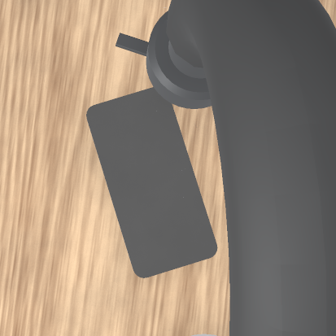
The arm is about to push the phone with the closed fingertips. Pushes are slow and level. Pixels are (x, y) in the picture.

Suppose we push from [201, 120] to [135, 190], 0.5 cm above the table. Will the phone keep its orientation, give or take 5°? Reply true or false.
false
